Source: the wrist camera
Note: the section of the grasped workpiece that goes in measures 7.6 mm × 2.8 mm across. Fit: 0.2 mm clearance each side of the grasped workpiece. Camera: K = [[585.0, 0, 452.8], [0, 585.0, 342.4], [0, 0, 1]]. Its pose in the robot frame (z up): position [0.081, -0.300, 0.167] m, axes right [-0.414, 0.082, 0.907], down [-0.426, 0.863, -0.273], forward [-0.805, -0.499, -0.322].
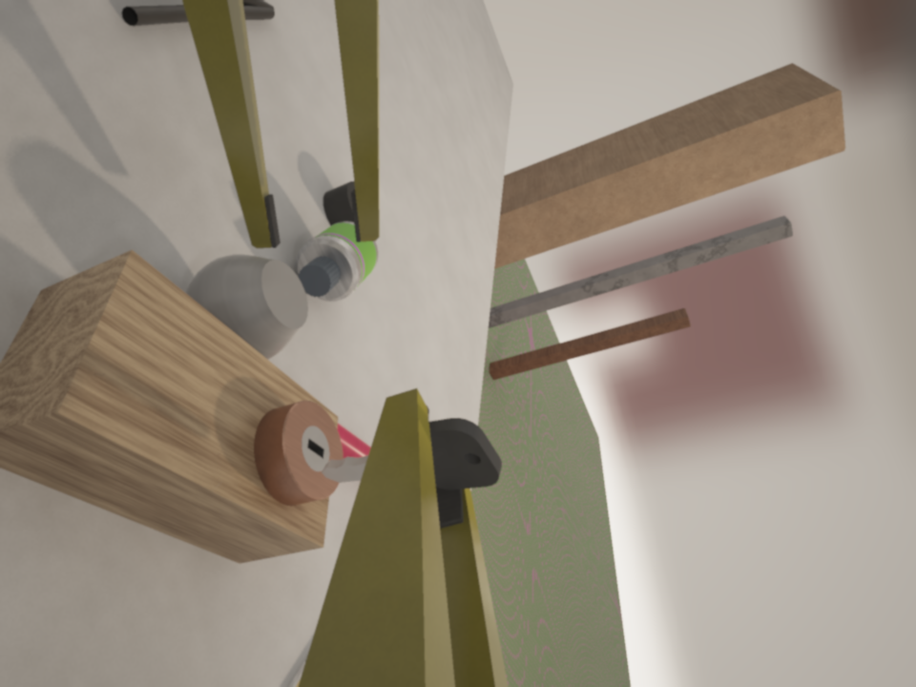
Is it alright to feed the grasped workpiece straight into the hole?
Not yet. Swing the grasped workpiece's tail end 4.6° toward the top of the picture and 9.8° further from the camera, pivoting on its tip. Turn it 16.8° anticlockwise, as seen from its tail end. Shift the grasped workpiece 7 mm toward the top of the picture and 8 mm further from the camera. Then slide it straight in.

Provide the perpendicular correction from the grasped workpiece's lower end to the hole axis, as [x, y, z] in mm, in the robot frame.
[-4.8, -9.5, 0.0]

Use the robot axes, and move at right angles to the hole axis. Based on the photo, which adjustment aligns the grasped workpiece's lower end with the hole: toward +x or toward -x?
-x

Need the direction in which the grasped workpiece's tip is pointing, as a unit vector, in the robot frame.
[-0.12, -0.14, -0.98]
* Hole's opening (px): (315, 448)
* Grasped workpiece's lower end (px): (325, 471)
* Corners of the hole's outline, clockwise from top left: (308, 438), (324, 449), (323, 458), (307, 447)
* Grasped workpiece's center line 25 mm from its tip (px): (399, 462)
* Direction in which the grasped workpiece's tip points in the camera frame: [-0.85, 0.20, 0.49]
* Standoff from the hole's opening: 7 mm
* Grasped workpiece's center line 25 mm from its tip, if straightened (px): (405, 451)
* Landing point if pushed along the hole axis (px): (304, 476)
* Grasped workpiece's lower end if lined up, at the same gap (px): (336, 443)
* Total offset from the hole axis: 11 mm
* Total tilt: 10.8°
